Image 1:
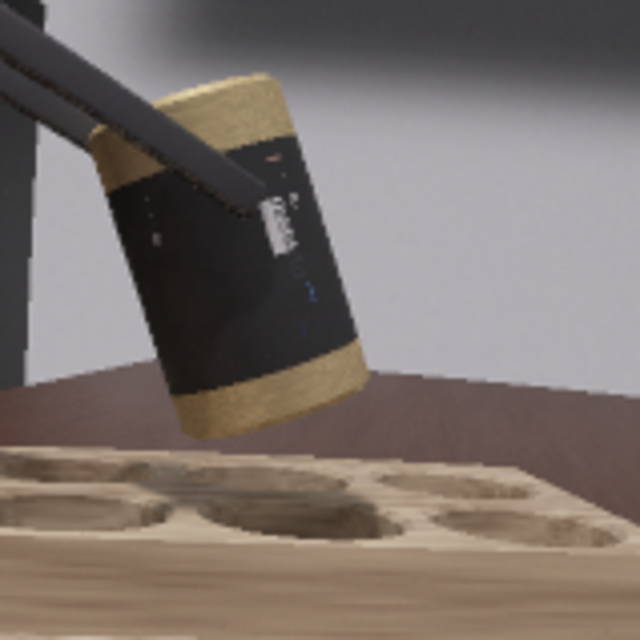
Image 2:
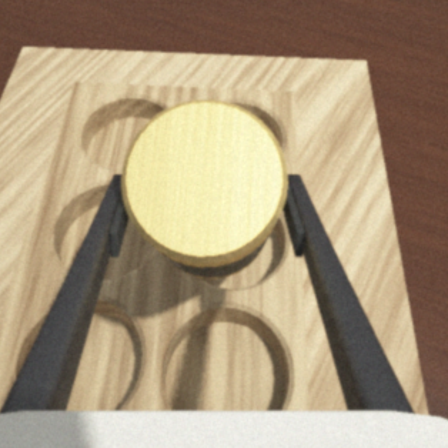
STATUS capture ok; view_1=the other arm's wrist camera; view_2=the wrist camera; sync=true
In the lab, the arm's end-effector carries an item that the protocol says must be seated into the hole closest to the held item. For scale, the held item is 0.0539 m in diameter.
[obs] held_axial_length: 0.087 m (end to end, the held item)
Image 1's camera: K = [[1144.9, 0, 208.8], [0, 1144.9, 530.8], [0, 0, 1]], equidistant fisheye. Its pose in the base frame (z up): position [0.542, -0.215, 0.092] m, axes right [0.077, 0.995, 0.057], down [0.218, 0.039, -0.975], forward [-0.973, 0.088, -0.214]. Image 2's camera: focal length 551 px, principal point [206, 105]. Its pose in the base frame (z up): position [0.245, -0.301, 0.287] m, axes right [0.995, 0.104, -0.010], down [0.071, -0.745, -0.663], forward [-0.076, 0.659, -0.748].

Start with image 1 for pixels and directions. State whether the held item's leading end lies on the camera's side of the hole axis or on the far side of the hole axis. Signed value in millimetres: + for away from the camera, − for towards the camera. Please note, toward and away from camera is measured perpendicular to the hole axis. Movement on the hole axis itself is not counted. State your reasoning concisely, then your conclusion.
Image 1: bottom at [277, 408], hole at [304, 515]
Image 2: bottom at [211, 219], hole at [231, 234]
Let g be the gap along the axis, d the offset away from image 1's camera, and s the offset to the right in image 1
s ≈ -9.4 mm
In image 1 it looks 28.6 mm out along the axis: 0.98 g + 0.2 d = 28.6
In image 2 it looks -9.6 mm across the axis (right is positive): -0.98 d + 0.19 s = -9.6
Solving: g = 27.6 mm, d = 8.0 mm
Answer: 8.0
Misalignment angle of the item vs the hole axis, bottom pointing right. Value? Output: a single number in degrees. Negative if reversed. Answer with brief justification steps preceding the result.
Bottom at [277, 408]
50 mm back along its center line: [223, 234]
If it were straight, that would be at [289, 227]
The difference has a component of 65.1 px left
At about 3.7 px/mm, that's 65.1 / 3.7 = 17.6 mm
Its top leans asin(17.6 / 50) = 21° that way, so its bottom points right
Answer: 21
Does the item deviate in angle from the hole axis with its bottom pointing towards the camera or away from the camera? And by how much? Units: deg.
4° away
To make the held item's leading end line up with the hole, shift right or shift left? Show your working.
Bottom at [277, 408], hole at [304, 515]
Gap along the axis ≈ 27.6 mm
Pushed straight in, it lands at [271, 507]
Its miss has a component of 33.9 px left
Scale that way ≈ 3.63 px/mm
Offset = 33.9 / 3.63 = 9.3 mm
Answer: right
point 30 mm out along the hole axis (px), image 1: [312, 405]
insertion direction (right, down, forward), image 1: [-0.06, 0.98, 0.21]
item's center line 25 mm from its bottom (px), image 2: [210, 209]
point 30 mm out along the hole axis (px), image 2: [233, 203]
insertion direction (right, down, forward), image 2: [0.01, 0.66, 0.75]
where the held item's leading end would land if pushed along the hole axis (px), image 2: [212, 247]
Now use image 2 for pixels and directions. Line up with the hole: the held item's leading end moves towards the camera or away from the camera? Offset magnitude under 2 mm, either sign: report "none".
away
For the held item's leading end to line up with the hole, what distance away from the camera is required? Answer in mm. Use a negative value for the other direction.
7.3
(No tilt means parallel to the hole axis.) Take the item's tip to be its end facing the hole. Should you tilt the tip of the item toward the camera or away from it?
toward
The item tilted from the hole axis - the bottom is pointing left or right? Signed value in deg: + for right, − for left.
1
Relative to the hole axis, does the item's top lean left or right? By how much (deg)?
1° left
